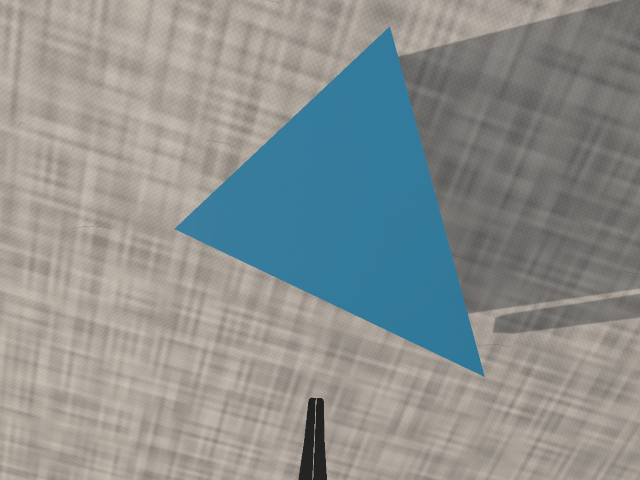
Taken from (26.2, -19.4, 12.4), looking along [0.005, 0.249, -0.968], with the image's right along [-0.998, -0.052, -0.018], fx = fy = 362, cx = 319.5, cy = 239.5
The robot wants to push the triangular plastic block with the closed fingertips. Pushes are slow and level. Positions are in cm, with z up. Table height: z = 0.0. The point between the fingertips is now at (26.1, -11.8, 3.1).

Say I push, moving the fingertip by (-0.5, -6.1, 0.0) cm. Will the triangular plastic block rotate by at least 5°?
No
